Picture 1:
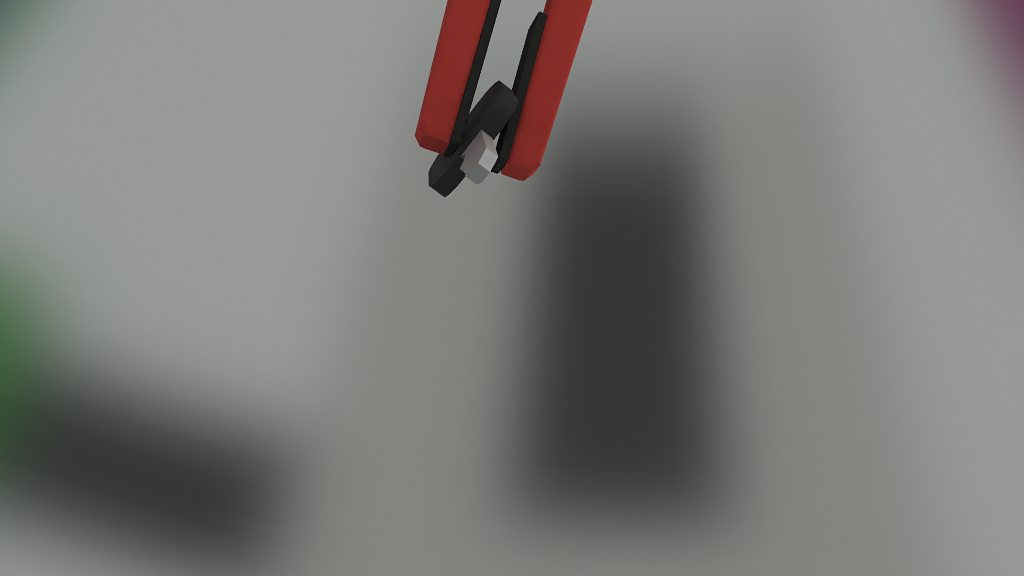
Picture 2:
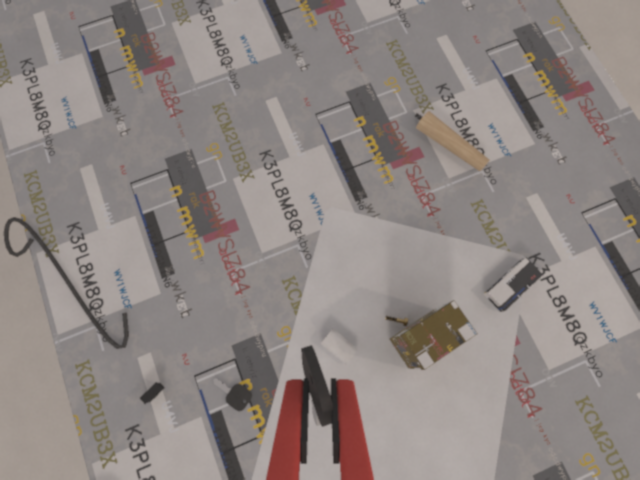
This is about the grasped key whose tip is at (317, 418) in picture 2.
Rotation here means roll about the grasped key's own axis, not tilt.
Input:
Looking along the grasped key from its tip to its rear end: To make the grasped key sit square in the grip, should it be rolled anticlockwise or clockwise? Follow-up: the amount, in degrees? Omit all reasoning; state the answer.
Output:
18.5° anticlockwise
